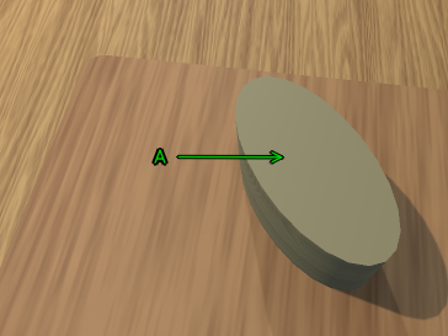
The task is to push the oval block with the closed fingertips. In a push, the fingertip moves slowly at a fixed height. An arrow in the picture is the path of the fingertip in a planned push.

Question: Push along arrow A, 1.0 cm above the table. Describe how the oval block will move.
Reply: It slides, and turns clockwise by about 35° (seen from above).
